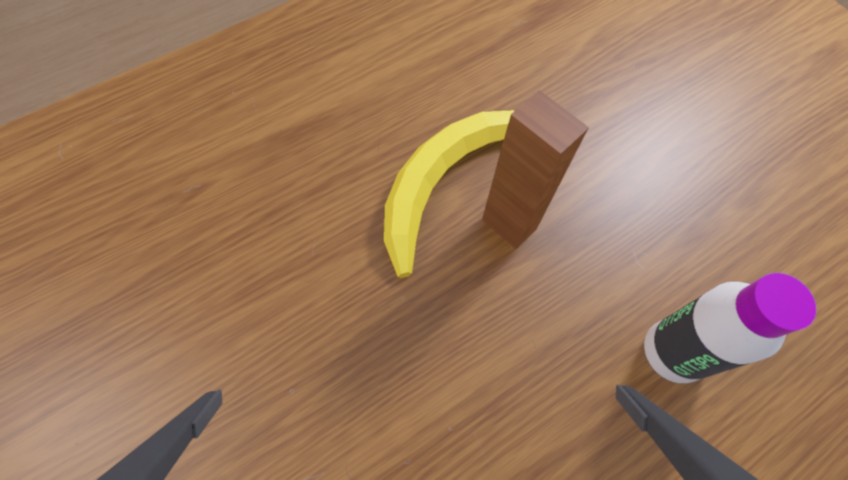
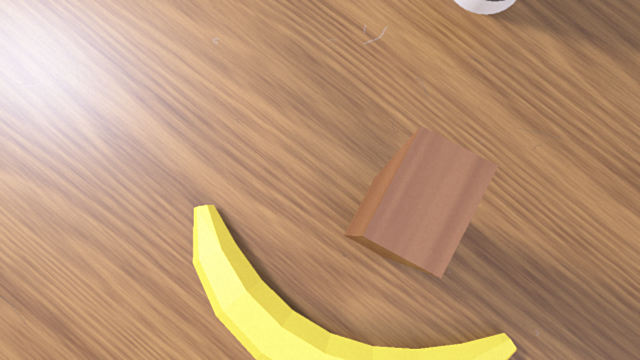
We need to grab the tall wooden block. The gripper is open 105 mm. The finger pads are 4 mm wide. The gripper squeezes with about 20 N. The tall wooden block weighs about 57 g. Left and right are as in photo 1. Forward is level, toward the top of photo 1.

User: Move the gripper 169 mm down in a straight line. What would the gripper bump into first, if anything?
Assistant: Nothing
